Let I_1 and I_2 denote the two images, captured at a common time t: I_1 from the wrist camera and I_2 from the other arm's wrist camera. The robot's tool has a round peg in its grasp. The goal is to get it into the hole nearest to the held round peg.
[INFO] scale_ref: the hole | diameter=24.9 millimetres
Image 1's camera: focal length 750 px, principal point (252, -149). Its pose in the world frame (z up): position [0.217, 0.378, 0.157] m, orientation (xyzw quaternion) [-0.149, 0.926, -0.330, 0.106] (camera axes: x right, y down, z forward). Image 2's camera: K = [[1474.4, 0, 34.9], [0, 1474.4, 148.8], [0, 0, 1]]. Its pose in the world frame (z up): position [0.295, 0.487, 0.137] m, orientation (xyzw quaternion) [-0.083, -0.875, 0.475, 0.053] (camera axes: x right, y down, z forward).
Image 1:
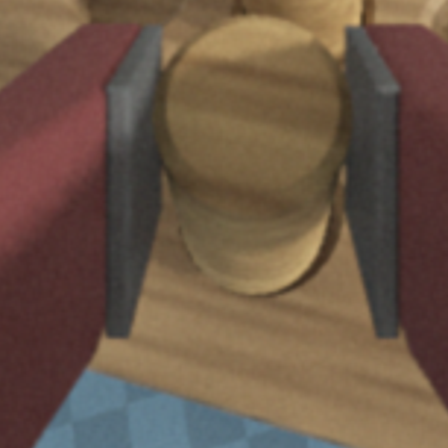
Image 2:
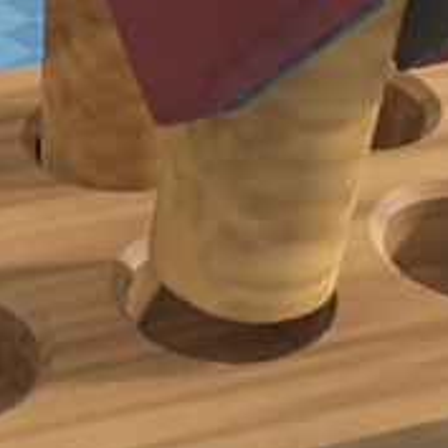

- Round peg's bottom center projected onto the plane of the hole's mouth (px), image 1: (255, 222)
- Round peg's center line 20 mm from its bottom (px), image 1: (252, 176)
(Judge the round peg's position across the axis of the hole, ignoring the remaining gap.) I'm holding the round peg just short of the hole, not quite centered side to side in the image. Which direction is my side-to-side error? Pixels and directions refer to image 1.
Leftward.
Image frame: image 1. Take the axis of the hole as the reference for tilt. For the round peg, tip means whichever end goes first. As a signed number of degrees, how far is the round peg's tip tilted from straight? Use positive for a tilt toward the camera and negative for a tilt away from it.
-2.4°
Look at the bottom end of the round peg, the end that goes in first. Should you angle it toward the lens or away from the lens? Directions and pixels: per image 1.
toward
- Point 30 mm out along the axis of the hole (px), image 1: (241, 137)
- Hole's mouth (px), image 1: (260, 200)
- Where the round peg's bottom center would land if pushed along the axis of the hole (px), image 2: (235, 305)
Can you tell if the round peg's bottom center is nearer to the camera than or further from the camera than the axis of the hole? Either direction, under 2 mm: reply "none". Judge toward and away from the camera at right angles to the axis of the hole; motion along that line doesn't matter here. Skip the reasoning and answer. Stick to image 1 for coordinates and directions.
Nearer
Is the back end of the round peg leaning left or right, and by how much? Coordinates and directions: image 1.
Right, 5.1°
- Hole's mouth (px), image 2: (222, 288)
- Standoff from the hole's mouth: 4.9 mm
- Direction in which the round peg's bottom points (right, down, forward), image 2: [-0.10, 0.86, 0.51]
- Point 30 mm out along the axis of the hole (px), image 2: (244, 85)
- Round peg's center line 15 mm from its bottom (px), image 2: (260, 171)
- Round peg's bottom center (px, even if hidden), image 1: (252, 214)
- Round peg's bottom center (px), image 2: (238, 274)
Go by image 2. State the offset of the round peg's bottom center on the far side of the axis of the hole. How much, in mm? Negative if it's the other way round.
-3.1
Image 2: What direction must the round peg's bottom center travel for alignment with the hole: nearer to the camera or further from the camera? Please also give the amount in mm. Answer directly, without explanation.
3.1 mm further
